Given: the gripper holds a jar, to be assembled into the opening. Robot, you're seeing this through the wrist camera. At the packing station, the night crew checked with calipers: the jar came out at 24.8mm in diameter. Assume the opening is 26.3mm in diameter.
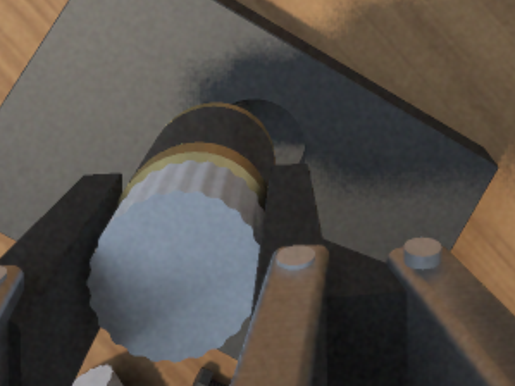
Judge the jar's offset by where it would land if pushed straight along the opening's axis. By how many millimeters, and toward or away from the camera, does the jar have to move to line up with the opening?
6.0 mm away from the camera.

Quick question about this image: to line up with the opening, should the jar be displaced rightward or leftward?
It should be displaced rightward.
